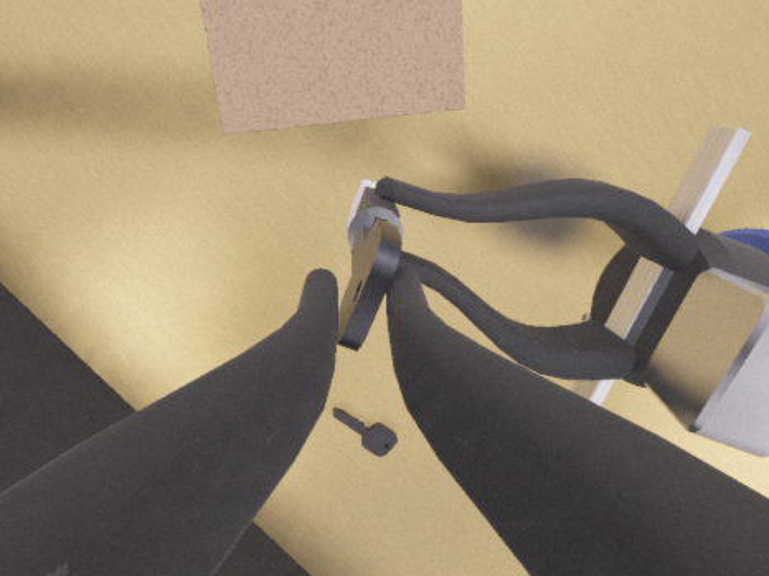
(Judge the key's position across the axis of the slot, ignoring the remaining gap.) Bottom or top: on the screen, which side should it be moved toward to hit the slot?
bottom
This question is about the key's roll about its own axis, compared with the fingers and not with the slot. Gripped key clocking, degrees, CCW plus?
-22°
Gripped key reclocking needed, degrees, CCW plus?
+22°
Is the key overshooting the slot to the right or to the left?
left
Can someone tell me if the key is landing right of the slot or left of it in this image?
It's landing left of it.
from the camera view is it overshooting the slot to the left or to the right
to the left
